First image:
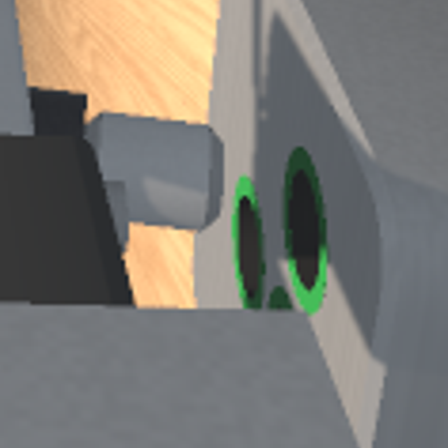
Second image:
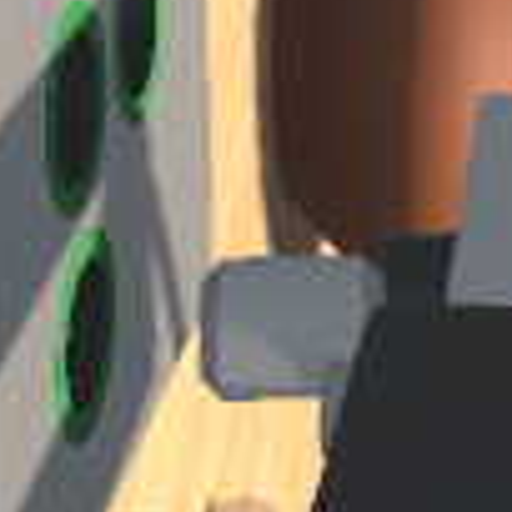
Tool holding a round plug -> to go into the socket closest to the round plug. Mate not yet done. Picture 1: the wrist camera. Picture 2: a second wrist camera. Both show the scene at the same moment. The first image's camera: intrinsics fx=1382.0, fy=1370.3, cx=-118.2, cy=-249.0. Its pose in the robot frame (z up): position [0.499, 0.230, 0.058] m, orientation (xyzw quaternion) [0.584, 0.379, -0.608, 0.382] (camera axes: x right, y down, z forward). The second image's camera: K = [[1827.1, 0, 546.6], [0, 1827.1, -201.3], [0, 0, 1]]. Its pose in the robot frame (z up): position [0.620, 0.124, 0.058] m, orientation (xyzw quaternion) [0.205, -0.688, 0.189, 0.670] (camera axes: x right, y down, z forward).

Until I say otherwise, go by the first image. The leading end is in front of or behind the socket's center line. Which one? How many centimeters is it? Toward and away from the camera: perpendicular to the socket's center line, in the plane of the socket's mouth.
Behind, 0.25 cm
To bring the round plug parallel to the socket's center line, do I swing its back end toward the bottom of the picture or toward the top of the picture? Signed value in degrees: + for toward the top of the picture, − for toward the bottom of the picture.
-6
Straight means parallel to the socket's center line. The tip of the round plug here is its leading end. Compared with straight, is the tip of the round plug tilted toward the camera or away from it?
The tip is tilted 6° toward the camera.
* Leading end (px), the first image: [220, 179]
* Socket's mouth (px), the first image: [304, 229]
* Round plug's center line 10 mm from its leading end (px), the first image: [120, 166]
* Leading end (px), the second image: [201, 329]
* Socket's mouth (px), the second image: [87, 334]
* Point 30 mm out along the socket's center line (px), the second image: [487, 343]
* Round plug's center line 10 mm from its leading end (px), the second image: [331, 325]
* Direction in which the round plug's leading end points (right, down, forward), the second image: [-0.99, -0.01, -0.12]
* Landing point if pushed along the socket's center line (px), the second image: [106, 327]
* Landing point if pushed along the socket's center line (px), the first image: [294, 181]
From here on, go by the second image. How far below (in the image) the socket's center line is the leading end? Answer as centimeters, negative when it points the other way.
-0.06
